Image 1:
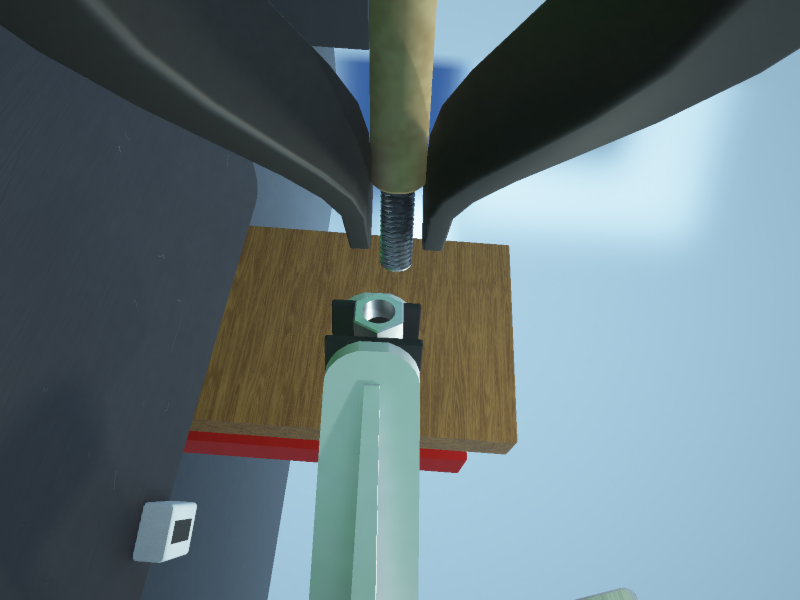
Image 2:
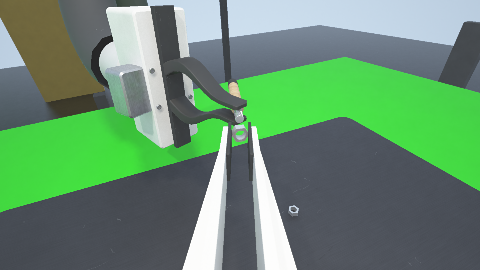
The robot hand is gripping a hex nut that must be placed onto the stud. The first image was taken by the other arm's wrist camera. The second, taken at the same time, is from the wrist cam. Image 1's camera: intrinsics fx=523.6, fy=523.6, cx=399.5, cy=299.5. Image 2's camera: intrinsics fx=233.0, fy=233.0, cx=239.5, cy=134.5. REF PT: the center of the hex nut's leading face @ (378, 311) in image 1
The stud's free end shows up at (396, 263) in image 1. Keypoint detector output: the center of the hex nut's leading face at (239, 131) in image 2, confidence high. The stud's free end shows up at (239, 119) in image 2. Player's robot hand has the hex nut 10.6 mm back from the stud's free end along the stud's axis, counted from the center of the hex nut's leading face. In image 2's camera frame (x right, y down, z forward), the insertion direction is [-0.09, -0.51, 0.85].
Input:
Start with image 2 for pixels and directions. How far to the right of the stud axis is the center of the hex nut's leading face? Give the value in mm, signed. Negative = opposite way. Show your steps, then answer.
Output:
Leading end at (239, 131), stud at (239, 119)
Gap along the axis ≈ 10.6 mm
Pushed straight on, it lands at (237, 123)
Its miss has a component of 2.6 px left
Scale that way ≈ 1.46 px/mm
Offset = 2.6 / 1.46 = 1.8 mm
Final answer: -1.8
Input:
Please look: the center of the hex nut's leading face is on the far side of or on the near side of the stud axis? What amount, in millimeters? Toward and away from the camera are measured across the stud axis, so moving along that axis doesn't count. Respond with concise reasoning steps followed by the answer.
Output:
Image 2: leading end at (239, 131), stud at (239, 119)
Image 1: leading end at (378, 311), stud at (396, 263)
Let g be the gap along the axis, d the offset away from image 2's camera, and s the offset to the right in image 2
s ≈ -1.8 mm
In image 2 it looks 7.5 mm out along the axis: 0.46 g + 0.89 d + 0.01 s = 7.5
In image 1 it looks 9.5 mm out along the axis: 0.82 g - 0.09 d - 0.56 s = 9.5
Solving: g = 10.7 mm, d = 2.9 mm
Final answer: Far side, 2.9 mm
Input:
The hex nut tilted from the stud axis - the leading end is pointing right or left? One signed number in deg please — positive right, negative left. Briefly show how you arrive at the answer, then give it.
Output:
Leading end at (239, 131)
10 mm back along its center line: (242, 139)
If it were straight, that would be at (240, 139)
The difference has a component of 1.7 px right
At about 1.63 px/mm, that's 1.7 / 1.63 = 1.0 mm
Its back end leans asin(1.0 / 10) = 6° that way, so its leading end points left
Final answer: -6
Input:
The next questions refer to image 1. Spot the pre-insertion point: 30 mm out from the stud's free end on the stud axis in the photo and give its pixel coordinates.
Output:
(393, 374)
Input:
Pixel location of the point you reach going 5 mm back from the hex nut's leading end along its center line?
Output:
(378, 328)
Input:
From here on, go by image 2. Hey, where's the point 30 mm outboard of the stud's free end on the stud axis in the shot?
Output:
(244, 143)
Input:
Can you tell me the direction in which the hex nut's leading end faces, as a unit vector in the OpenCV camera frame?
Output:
[-0.19, -0.50, 0.84]
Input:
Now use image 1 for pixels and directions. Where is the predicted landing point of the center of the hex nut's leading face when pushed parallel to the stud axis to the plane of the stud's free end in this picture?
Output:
(378, 266)
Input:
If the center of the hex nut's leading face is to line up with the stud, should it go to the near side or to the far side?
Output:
Far side
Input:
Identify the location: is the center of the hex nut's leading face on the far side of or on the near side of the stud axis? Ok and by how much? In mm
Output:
Near side, 1.2 mm
